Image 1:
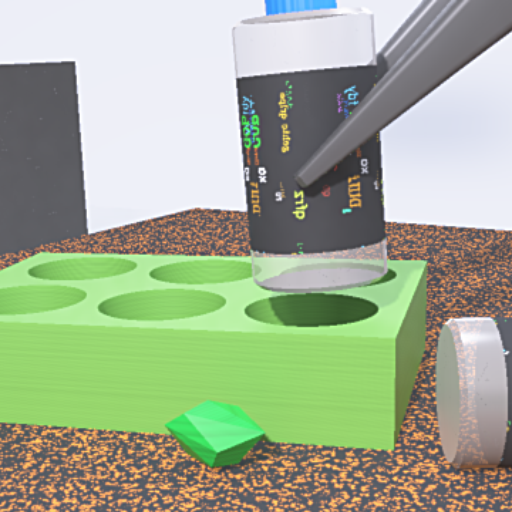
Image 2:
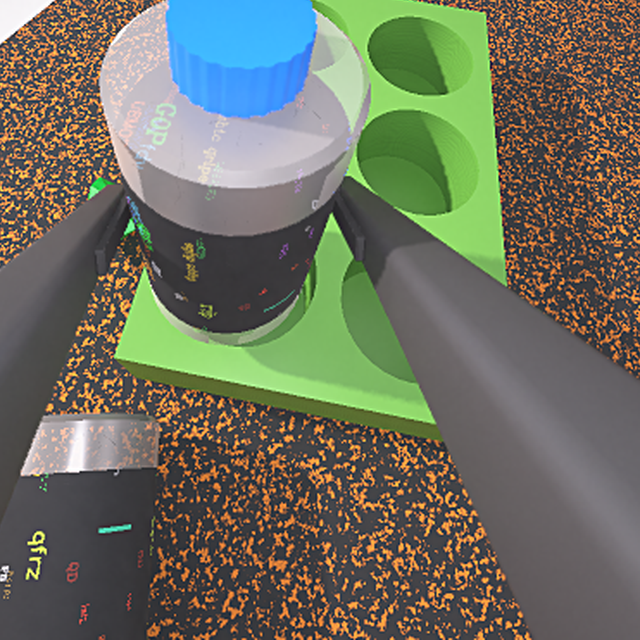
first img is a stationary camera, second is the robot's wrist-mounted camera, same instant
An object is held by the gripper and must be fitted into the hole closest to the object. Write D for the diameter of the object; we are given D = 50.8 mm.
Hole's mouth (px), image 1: (311, 309)
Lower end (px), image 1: (320, 280)
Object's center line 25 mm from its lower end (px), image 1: (315, 214)
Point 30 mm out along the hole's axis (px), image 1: (310, 232)
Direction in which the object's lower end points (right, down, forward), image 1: [0.09, 0.97, 0.24]
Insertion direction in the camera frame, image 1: [0.04, 0.96, 0.28]
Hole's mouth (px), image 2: (245, 270)
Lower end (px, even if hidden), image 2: (227, 267)
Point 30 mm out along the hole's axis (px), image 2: (245, 238)
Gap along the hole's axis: 12.8 mm
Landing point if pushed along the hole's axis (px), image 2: (228, 279)
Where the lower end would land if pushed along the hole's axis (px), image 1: (320, 312)
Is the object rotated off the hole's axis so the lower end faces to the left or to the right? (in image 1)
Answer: Right
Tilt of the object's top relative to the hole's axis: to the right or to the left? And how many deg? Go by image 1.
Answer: 3° left
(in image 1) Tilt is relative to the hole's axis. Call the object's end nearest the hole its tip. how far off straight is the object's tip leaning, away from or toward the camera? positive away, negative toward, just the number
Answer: -2°
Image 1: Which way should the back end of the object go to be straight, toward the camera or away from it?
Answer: Toward the camera, by 2°.
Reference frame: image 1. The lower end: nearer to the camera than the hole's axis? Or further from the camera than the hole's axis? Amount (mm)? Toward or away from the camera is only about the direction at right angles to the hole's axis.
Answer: 5.7 mm nearer
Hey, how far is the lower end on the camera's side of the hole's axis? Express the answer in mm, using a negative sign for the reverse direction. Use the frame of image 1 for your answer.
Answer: 5.7
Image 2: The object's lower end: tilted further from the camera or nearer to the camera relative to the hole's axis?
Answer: Nearer
